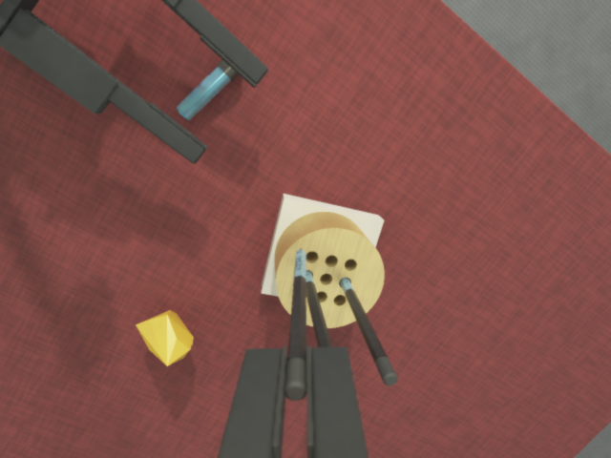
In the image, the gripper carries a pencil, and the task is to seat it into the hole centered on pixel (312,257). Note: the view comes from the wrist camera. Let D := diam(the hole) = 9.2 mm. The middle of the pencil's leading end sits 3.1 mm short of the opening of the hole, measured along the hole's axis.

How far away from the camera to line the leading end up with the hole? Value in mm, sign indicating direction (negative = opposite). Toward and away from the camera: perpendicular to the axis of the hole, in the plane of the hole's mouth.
10.1
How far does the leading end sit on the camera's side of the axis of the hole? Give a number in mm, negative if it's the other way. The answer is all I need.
10.1
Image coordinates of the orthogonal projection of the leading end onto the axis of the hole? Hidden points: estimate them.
(312, 258)
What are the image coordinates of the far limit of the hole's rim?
(313, 263)
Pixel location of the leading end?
(300, 248)
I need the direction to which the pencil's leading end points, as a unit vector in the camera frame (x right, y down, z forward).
[0.00, -0.26, 0.97]
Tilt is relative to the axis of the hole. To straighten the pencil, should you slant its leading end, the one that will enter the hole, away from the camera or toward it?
toward
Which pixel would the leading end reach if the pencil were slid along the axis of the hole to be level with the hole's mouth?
(300, 246)
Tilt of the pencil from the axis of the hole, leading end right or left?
Right
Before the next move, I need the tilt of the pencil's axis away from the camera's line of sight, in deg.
18°
